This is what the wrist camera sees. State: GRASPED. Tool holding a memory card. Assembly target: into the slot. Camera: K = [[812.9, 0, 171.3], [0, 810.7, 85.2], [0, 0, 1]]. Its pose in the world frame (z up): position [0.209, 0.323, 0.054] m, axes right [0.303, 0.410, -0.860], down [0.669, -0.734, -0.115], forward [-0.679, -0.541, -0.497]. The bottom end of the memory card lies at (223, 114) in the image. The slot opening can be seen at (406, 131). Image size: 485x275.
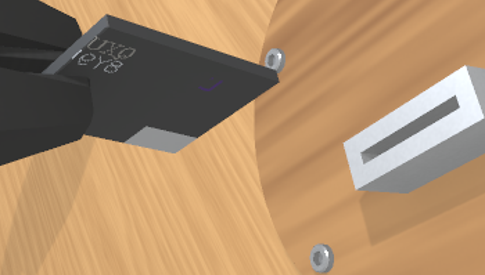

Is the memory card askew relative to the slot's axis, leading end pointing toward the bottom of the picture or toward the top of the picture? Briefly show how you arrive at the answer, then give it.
Leading end at (223, 114)
30 mm back along its center line: (65, 72)
If it were straight, that would be at (43, 93)
The difference has a component of 23.0 px toward the top of the picture
At about 7.35 px/mm, that's 23.0 / 7.35 = 3.1 mm
Its tail end leans asin(3.1 / 30) = 6° that way, so its leading end points toward the bottom of the picture
Answer: down
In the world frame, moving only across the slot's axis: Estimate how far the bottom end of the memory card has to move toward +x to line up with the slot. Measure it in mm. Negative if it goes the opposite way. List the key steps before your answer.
Move toward the bottom of the picture ≈ -0.7 mm, along [0.65, -0.76, 0.00]
Move away from the viewer ≈ -1.0 mm, along [-0.76, -0.65, 0.00]
x: -0.7 × 0.65 + -1.0 × -0.76 = 0.3 mm
Answer: 0.3
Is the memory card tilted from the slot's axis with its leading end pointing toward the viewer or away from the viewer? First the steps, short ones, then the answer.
If it were straight, the memory card would be seen about 56° from end-on
It's seen about 47° from end-on
Its tail end leans 56 - 47 = 9° toward the viewer, so its leading end points away from the viewer
Answer: away
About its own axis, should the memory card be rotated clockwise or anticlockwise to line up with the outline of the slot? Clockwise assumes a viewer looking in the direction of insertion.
clockwise
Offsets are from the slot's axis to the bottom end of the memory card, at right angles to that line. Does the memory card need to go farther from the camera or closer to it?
Closer to the camera, by 1.0 mm.
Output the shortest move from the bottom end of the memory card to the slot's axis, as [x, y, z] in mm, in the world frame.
[0.3, 1.2, 0.0]
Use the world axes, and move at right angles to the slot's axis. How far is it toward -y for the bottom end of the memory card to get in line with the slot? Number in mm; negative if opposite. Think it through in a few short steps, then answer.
Move toward the bottom of the picture ≈ -0.7 mm, along [0.65, -0.76, 0.00]
Move away from the viewer ≈ -1.0 mm, along [-0.76, -0.65, 0.00]
y: -0.7 × -0.76 + -1.0 × -0.65 = 1.2 mm
Answer: -1.2
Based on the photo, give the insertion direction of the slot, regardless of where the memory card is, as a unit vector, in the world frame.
[0.00, 0.00, -1.00]
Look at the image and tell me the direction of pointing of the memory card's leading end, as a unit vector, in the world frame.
[-0.06, -0.19, -0.98]
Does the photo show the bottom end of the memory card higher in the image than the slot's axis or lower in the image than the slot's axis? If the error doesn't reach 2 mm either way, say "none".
none
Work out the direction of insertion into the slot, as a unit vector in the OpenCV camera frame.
[0.86, 0.11, 0.50]
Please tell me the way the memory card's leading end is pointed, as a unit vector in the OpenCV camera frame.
[0.75, 0.21, 0.63]
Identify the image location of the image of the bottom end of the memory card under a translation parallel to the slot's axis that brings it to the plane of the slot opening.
(402, 135)
